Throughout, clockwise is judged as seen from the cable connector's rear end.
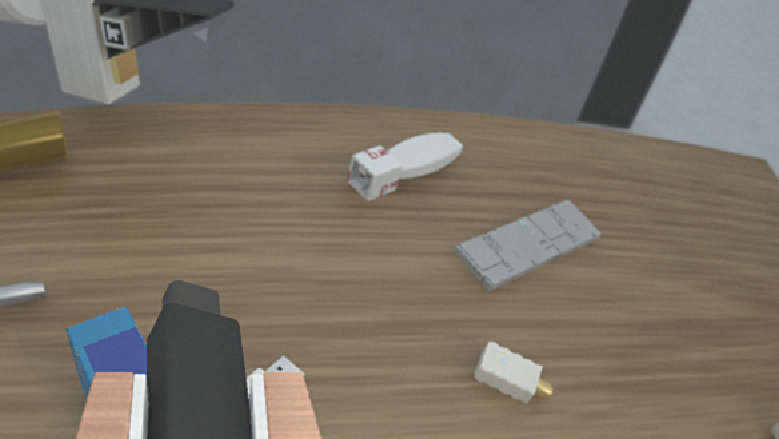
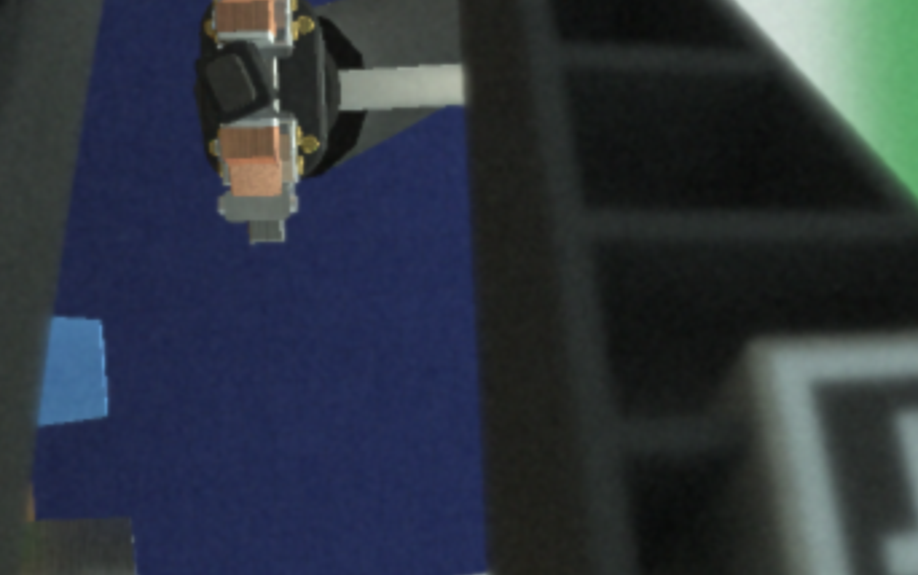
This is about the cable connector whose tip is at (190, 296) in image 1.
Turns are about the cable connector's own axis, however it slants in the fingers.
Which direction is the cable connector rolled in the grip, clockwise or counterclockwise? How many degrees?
clockwise, 23°
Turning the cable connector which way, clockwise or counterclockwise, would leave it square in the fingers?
counterclockwise
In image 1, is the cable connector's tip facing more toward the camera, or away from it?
away
